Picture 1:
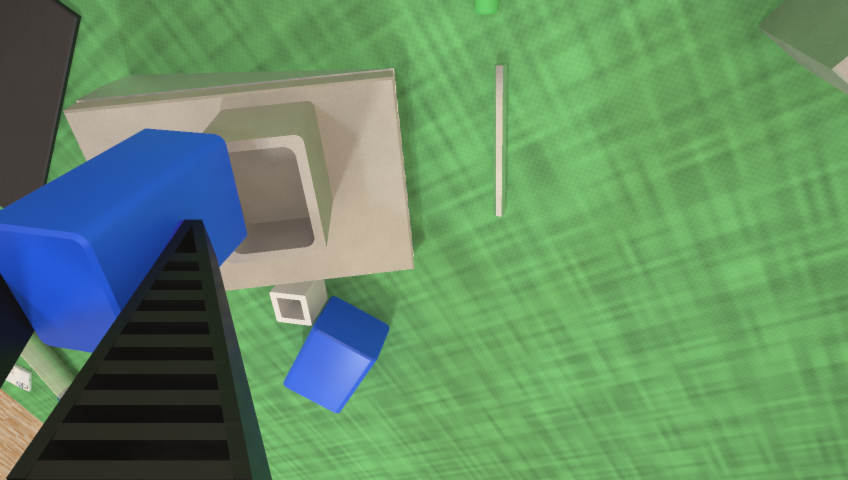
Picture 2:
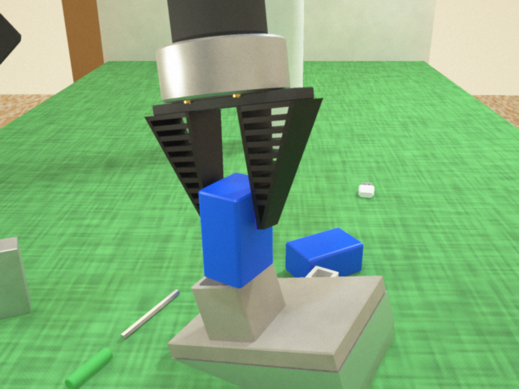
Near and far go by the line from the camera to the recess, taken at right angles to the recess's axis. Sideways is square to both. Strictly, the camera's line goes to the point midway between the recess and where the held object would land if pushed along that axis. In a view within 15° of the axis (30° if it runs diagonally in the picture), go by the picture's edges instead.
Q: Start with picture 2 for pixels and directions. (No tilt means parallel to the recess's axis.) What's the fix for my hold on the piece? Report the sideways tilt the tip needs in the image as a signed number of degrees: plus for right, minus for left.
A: 14°
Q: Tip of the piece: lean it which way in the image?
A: Right
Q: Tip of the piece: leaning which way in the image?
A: Left
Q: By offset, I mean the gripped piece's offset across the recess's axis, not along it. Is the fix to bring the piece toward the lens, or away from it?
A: Away from the lens, 18.5 mm.
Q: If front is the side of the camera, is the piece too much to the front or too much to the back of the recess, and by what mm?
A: Too much to the front, 18.5 mm.
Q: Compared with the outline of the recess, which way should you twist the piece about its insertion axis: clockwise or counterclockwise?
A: Twist it counterclockwise.
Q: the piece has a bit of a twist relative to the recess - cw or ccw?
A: cw
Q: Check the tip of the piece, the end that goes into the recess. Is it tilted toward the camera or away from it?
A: Away from it
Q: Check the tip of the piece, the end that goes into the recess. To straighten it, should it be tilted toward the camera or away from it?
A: Toward the camera
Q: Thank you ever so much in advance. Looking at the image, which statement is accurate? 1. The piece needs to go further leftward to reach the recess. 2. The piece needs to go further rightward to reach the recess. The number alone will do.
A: 1
